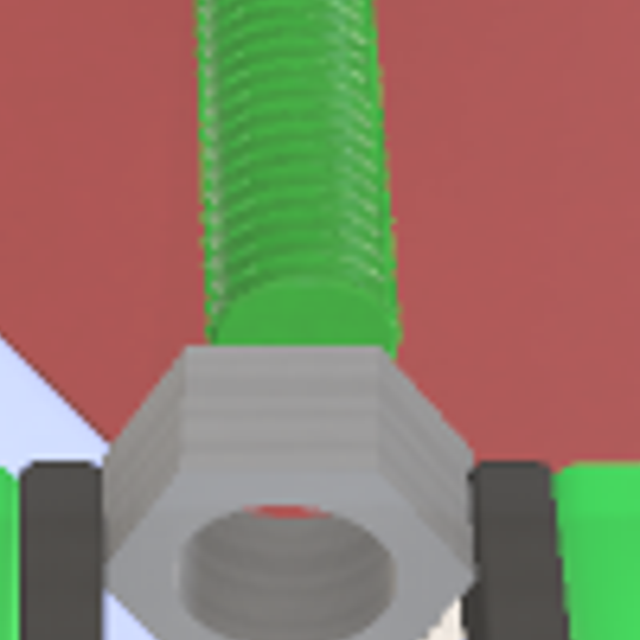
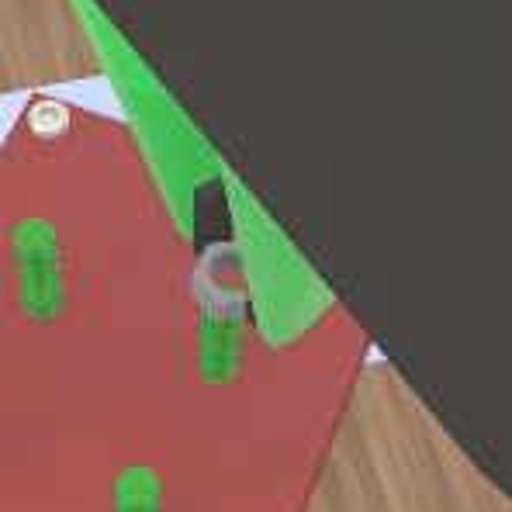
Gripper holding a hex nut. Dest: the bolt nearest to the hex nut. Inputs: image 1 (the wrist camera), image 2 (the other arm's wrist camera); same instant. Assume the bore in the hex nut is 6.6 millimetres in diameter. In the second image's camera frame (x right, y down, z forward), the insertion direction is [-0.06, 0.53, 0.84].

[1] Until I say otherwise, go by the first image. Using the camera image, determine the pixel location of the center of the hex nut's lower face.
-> (288, 447)
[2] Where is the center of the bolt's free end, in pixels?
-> (304, 345)
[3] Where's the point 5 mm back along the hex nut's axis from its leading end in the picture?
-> (284, 576)
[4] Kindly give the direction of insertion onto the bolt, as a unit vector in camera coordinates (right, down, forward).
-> [0.00, -0.72, 0.69]
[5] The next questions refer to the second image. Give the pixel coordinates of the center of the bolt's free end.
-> (222, 301)
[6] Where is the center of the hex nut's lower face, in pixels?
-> (229, 289)
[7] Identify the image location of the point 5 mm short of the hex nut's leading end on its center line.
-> (232, 272)
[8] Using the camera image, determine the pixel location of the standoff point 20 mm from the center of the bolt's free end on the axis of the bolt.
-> (227, 223)
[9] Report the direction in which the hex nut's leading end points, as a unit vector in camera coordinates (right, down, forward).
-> [-0.10, 0.49, 0.87]
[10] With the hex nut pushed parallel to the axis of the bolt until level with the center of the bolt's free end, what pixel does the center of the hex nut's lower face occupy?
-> (228, 302)
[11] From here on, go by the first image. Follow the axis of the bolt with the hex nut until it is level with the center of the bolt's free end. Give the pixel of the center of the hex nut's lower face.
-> (283, 358)
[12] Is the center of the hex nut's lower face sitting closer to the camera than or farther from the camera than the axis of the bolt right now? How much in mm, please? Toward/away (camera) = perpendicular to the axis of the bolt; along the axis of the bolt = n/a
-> Farther, 0.5 mm
